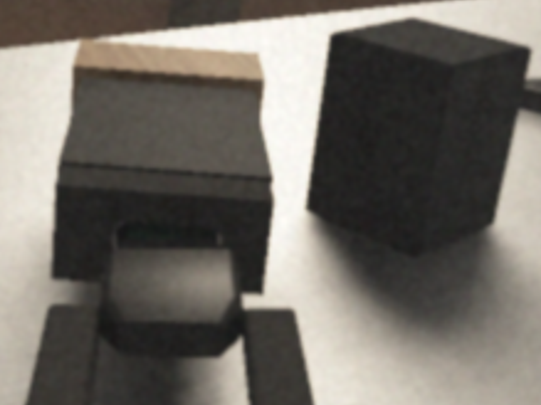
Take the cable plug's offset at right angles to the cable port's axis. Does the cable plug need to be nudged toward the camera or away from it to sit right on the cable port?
Toward it

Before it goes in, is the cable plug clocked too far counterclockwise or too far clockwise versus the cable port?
counterclockwise
